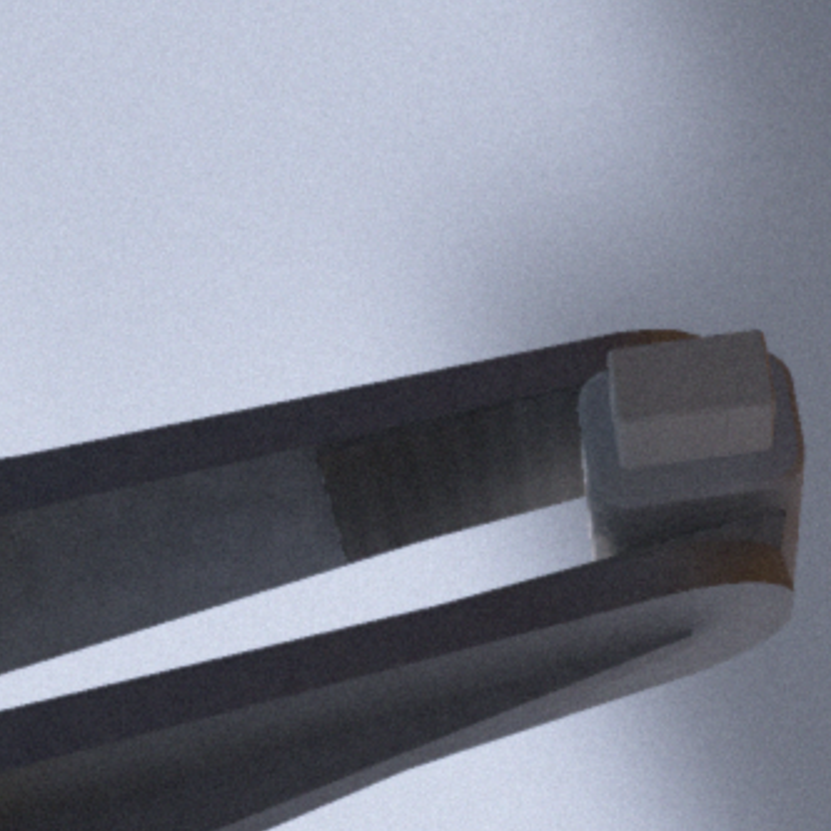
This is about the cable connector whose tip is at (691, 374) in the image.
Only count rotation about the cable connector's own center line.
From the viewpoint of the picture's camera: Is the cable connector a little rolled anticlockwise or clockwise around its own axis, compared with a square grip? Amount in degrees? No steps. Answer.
clockwise, 8°
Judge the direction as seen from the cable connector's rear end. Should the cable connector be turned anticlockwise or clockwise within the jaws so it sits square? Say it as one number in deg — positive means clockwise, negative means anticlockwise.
8
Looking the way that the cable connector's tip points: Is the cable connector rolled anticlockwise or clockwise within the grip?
anticlockwise
